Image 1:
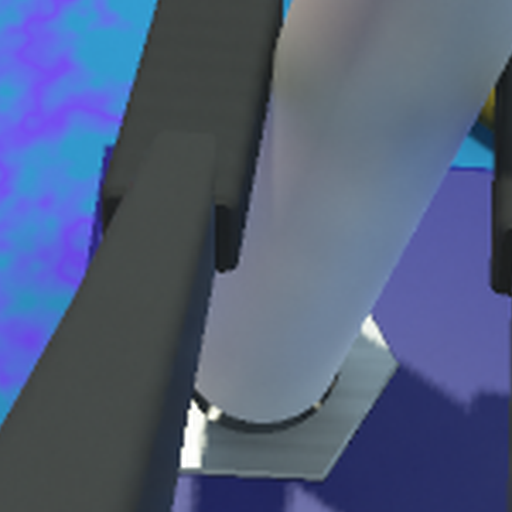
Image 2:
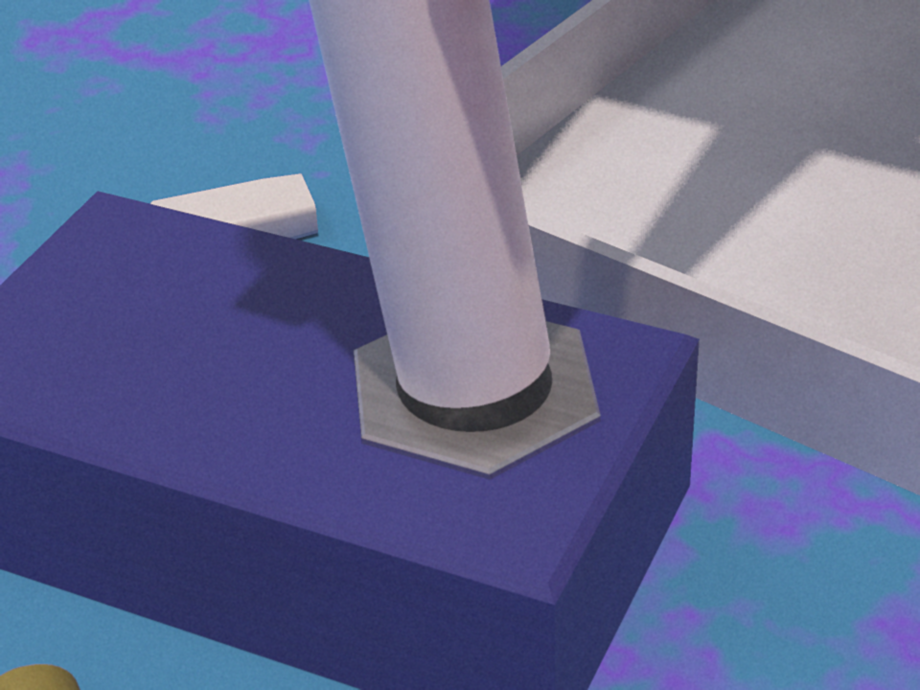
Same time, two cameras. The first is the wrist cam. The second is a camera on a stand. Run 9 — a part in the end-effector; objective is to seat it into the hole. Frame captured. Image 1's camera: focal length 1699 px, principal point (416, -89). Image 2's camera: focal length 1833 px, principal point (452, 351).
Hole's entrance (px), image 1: (260, 354)
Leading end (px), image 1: (260, 343)
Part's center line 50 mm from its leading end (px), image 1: (358, 121)
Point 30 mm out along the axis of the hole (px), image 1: (265, 228)
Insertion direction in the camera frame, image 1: [-0.09, 0.62, 0.78]
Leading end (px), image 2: (473, 360)
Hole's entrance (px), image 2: (474, 379)
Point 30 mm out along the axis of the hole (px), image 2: (465, 163)
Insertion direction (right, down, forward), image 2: [0.04, 0.77, 0.63]
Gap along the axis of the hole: 3.0 mm
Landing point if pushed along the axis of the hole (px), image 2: (474, 379)
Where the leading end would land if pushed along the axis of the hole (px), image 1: (260, 354)
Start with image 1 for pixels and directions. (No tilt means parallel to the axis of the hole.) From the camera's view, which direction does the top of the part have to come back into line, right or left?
Left
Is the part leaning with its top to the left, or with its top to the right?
Top to the right
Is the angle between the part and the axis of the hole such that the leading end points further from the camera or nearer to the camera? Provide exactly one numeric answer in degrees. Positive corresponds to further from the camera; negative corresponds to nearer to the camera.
1
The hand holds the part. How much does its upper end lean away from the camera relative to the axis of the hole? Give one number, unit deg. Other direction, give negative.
-1
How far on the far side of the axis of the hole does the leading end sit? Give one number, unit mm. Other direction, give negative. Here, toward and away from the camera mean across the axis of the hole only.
0.0
